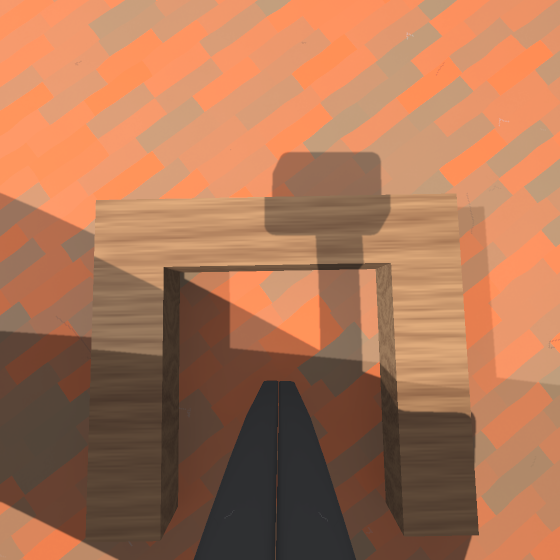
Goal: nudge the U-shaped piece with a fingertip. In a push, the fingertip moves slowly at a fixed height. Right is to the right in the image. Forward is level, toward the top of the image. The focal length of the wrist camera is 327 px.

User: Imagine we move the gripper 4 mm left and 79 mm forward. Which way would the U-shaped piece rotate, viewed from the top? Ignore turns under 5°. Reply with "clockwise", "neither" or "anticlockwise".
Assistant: neither
